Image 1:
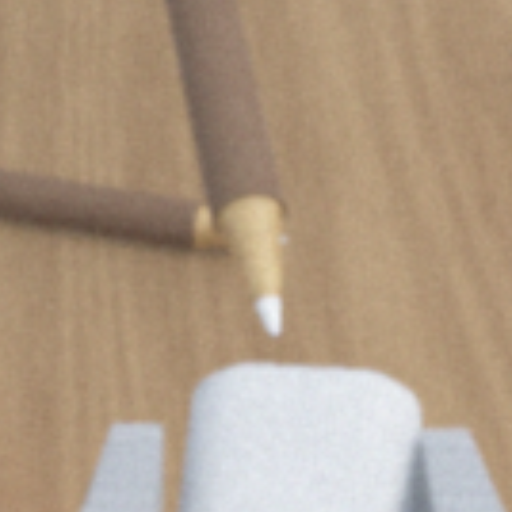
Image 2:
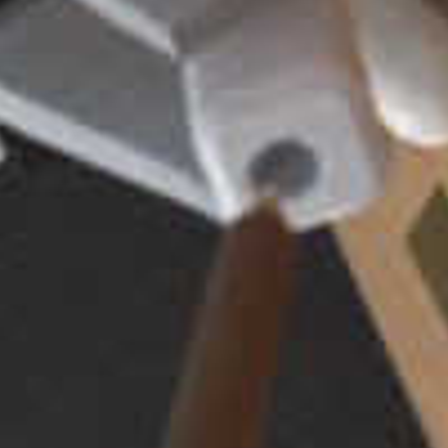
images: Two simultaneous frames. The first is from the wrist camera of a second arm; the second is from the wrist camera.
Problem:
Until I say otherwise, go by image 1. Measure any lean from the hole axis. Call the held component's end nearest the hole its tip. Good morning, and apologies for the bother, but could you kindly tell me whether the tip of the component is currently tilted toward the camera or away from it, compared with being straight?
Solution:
Away
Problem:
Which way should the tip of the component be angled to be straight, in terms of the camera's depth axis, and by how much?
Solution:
Toward the camera, 6.8°
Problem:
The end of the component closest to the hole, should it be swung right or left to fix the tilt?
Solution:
It should be swung left.
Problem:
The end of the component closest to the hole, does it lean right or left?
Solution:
It leans right.
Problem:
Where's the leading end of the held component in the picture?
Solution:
[274, 333]
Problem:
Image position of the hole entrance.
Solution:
[313, 409]
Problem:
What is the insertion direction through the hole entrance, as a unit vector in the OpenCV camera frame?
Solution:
[-0.09, 0.81, -0.58]
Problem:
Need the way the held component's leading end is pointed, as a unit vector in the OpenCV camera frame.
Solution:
[0.17, 0.87, -0.47]
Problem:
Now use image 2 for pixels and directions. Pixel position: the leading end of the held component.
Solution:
[272, 188]
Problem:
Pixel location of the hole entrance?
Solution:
[285, 172]
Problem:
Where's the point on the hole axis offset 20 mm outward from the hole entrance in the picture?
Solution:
[306, 280]
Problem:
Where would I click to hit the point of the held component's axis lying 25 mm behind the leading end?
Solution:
[248, 289]
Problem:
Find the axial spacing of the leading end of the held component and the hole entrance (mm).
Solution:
8
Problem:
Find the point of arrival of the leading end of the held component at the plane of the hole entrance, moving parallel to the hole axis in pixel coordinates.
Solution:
[264, 146]
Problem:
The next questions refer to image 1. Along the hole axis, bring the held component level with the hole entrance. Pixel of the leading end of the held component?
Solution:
[268, 399]
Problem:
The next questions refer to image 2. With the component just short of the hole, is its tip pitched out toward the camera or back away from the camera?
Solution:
Back away from the camera
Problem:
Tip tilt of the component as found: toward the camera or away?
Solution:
As found, the tip is tilted 14.0° away from the camera.
